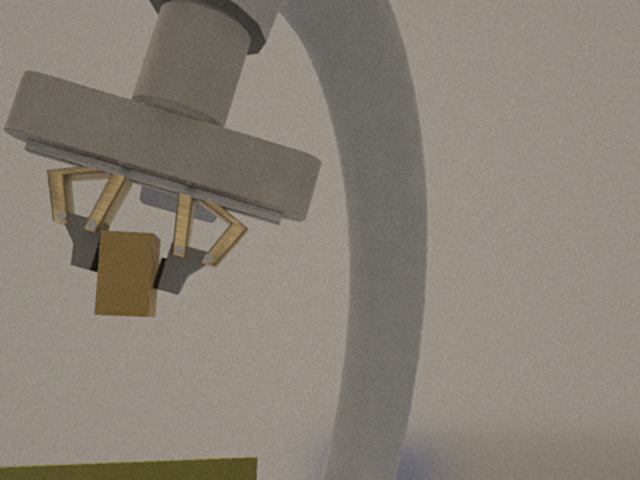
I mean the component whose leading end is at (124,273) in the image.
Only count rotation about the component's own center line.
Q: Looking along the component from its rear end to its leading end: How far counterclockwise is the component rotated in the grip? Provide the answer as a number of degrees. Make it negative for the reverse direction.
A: -13

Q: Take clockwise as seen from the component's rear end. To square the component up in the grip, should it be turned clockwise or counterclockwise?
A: counterclockwise

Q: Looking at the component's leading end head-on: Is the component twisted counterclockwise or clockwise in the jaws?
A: counterclockwise

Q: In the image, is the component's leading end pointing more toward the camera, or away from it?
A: toward

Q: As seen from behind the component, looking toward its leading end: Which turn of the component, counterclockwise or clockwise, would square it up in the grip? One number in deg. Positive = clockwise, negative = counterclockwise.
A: -13
